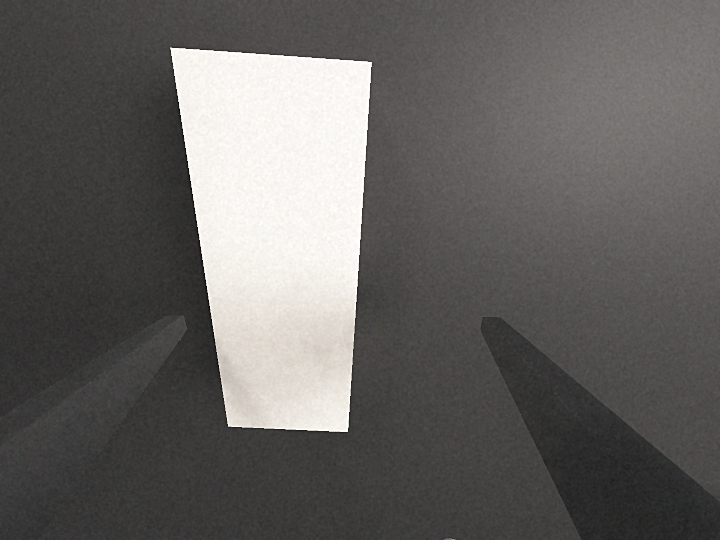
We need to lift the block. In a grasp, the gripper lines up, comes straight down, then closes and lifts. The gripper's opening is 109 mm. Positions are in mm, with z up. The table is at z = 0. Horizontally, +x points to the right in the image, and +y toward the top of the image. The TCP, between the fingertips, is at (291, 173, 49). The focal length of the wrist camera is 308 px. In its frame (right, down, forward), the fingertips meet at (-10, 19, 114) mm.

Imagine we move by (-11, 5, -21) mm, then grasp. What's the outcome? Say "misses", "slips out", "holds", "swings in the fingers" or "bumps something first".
holds
